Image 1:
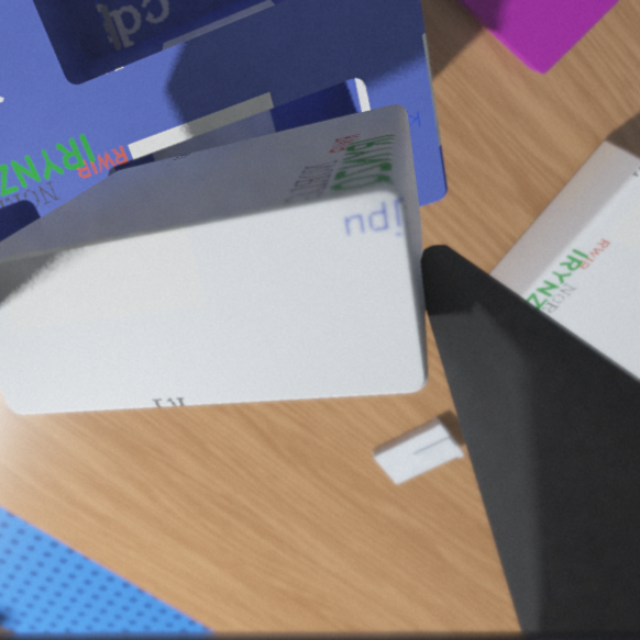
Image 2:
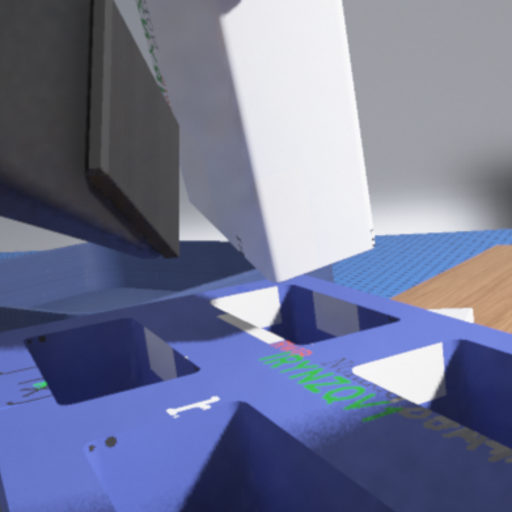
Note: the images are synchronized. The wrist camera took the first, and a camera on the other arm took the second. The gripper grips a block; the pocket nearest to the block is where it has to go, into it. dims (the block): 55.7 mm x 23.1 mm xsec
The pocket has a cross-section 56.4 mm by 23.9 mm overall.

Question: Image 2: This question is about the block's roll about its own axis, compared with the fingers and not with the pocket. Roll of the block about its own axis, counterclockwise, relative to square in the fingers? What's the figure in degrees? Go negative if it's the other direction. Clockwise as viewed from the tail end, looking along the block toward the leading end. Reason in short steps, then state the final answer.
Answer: Across its leading end, its midline runs from (226, 237) to (317, 207)
Square in the fingers, that would run from (224, 233) to (321, 211)
So it's rolled about 12° counterclockwise
Final answer: 12

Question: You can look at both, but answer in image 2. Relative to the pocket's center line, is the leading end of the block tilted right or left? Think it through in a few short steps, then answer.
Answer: Leading end at (273, 222)
30 mm back along its center line: (245, 89)
If it were straight, that would be at (256, 84)
The difference has a component of 10.6 px left
At about 4.83 px/mm, that's 10.6 / 4.83 = 2.2 mm
Its tail end leans asin(2.2 / 30) = 4° that way, so its leading end points right
Final answer: right

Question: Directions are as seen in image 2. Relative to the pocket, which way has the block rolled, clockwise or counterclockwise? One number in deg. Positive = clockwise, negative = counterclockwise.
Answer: 3

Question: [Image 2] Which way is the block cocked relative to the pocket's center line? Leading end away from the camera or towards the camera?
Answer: away

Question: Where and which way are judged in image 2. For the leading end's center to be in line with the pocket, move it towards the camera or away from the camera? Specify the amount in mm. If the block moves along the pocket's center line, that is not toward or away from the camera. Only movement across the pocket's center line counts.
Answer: towards, 0.9 mm

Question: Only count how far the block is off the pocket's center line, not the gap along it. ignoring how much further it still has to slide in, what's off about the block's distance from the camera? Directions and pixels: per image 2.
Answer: it's too far
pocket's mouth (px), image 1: (243, 176)
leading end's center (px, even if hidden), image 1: (256, 200)
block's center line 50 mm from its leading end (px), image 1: (177, 306)
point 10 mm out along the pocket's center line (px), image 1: (246, 192)
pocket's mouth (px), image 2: (294, 309)
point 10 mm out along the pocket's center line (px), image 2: (289, 266)
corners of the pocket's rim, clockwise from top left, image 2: (205, 301), (291, 283), (405, 320), (299, 346)
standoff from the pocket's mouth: 20.4 mm
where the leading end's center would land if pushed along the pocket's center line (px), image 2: (284, 310)
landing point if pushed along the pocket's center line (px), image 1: (248, 166)

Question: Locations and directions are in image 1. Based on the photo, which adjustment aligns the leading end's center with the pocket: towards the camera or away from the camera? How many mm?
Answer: away, 1.9 mm

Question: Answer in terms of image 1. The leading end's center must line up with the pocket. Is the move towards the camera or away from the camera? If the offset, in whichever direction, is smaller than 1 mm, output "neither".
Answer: away
